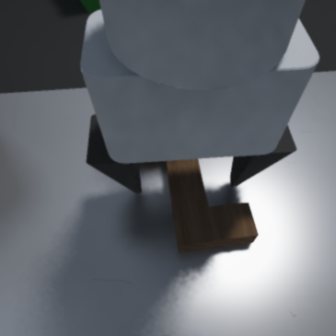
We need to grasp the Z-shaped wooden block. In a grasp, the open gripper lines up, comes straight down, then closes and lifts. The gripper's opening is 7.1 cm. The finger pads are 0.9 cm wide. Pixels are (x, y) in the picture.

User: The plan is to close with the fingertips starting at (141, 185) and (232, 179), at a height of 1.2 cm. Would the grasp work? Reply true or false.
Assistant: true
